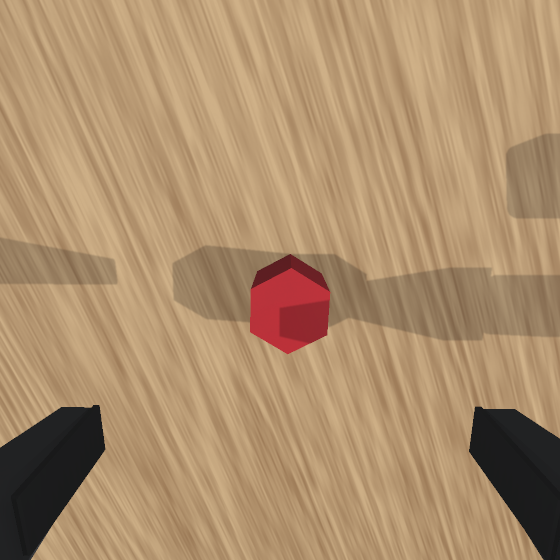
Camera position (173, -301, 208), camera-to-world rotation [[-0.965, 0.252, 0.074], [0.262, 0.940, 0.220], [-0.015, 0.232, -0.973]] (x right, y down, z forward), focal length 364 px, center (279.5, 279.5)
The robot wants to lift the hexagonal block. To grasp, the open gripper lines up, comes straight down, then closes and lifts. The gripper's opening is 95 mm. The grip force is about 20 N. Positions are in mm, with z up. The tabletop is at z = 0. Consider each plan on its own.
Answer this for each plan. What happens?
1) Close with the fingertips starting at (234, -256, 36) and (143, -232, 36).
It's held firmly, and lifts cleanly.
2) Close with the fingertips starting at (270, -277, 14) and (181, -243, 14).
A finger hits the hexagonal block on the way in.
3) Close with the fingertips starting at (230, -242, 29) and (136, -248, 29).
It's held firmly, and lifts cleanly.
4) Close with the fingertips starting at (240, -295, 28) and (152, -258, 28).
A finger catches its edge, and pushes it aside.
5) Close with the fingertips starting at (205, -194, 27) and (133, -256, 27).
A finger catches its edge, and pushes it aside.
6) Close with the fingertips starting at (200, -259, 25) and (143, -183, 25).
A finger hits the hexagonal block on the way in.
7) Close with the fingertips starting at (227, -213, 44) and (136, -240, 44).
The fingers miss it, and close on air.
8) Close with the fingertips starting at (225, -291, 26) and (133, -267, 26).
The fingers miss it, and close on air.
